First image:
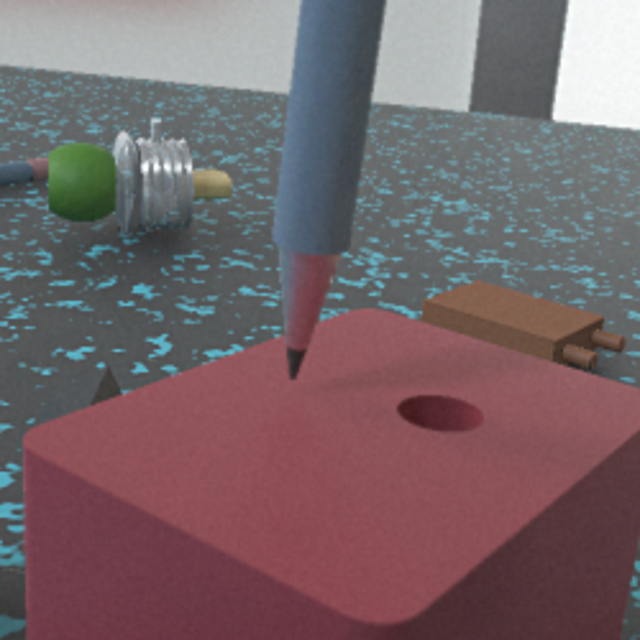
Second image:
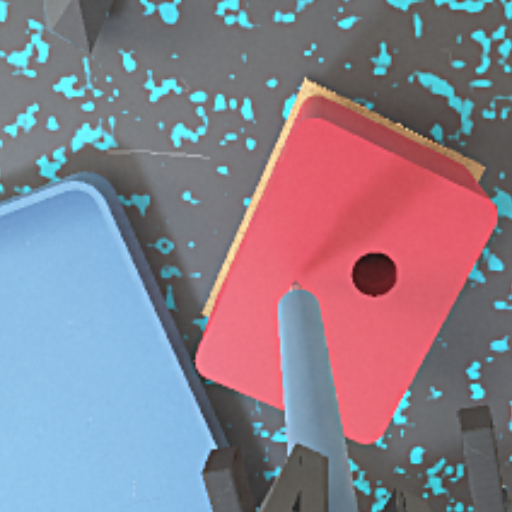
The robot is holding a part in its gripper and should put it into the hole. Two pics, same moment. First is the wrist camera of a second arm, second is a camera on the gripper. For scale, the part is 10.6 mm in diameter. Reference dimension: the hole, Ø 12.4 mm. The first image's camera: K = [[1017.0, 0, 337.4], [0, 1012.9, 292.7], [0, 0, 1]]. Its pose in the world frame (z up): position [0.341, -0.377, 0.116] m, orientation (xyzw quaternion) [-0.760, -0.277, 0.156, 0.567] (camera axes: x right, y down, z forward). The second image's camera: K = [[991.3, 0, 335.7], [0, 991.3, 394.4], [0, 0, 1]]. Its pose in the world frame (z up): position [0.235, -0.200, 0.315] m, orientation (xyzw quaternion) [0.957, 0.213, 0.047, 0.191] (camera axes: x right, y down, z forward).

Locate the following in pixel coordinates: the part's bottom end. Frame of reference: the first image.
(292, 378)
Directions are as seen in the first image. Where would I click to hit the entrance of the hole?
(440, 412)
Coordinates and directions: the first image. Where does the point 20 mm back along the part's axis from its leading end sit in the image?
(310, 245)
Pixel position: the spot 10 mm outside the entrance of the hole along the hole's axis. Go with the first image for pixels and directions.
(448, 346)
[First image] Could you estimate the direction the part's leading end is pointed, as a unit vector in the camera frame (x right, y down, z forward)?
[-0.14, 0.93, 0.35]
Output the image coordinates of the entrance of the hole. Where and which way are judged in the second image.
(374, 274)
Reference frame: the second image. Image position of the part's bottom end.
(295, 283)
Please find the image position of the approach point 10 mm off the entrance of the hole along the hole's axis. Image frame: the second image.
(376, 285)
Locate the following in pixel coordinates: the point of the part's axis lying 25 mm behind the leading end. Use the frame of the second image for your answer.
(299, 315)
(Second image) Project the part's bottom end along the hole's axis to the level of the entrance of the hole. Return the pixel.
(295, 280)
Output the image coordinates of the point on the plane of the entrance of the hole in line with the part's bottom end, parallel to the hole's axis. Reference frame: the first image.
(291, 394)
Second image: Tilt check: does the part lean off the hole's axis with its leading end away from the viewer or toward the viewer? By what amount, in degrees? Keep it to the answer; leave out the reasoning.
toward, 2°
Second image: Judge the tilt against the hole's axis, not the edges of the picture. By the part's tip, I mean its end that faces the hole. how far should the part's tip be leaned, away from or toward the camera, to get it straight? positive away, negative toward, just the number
+2°
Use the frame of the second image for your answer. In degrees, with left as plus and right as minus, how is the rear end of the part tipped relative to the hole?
-4°
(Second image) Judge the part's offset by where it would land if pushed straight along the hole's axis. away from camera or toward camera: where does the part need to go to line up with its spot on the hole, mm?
toward camera, 1.1 mm
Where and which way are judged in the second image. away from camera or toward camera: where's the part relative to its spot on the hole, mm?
away from camera, 1.1 mm
